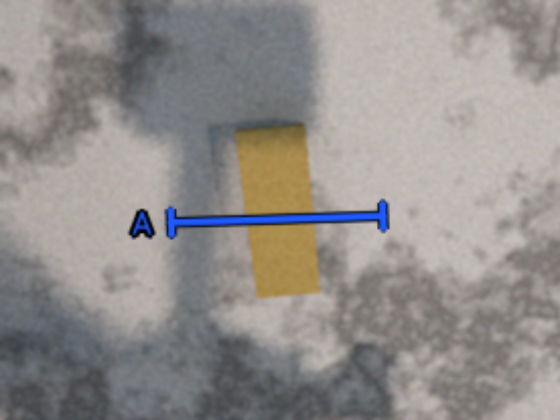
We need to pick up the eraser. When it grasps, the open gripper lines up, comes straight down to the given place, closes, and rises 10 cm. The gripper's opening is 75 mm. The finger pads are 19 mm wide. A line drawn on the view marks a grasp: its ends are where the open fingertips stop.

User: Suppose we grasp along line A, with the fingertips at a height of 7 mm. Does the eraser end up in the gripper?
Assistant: Yes
